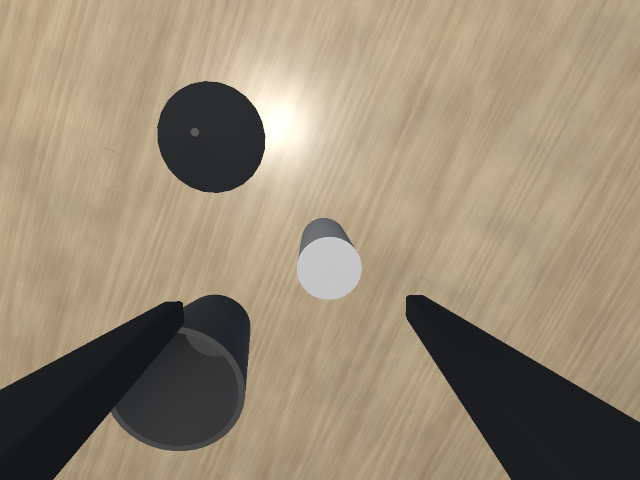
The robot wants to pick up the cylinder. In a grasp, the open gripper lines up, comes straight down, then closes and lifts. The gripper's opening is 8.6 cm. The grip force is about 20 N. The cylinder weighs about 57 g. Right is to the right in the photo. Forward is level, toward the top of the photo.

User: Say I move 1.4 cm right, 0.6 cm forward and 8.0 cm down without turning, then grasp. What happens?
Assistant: It's held firmly, and lifts cleanly.
